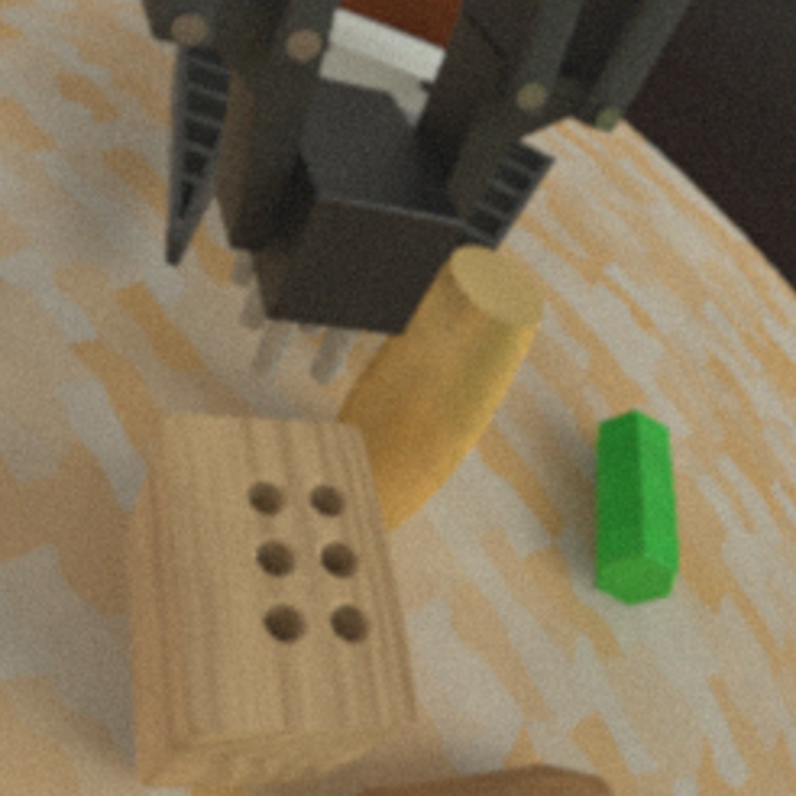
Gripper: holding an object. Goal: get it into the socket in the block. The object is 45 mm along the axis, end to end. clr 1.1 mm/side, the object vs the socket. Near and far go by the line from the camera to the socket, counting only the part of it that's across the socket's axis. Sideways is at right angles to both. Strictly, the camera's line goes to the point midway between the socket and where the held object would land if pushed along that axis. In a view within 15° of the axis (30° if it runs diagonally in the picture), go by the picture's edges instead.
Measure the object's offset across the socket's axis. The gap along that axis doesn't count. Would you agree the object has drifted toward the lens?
No

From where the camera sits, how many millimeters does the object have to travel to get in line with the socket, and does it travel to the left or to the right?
24.8 mm, to the right

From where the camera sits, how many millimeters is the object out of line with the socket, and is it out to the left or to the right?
24.8 mm, to the left

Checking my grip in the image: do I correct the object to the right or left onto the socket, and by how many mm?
Right, 24.8 mm
